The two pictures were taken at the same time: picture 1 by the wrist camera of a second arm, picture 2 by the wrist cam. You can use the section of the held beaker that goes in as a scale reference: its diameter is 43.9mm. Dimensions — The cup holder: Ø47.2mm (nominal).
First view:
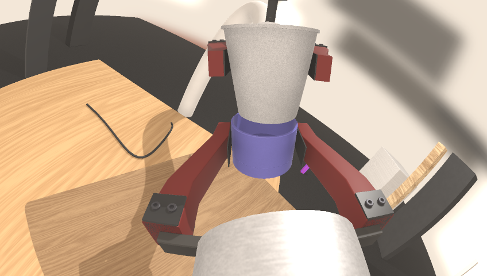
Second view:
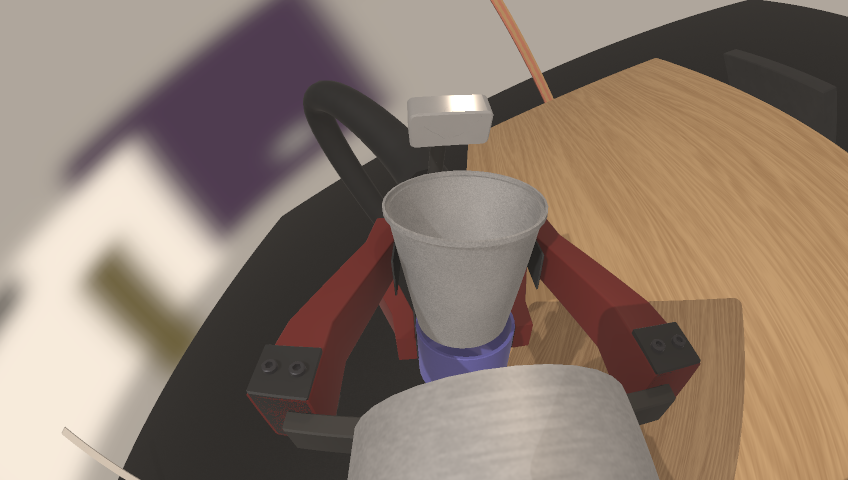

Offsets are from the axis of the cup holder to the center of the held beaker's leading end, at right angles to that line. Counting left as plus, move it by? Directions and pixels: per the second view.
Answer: -2 mm
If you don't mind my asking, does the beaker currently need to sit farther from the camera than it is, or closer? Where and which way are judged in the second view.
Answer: farther
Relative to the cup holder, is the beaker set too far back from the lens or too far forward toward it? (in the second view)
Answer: Too far forward toward the lens, 2 mm.
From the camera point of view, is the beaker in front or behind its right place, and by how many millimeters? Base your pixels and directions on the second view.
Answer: In front, 2 mm
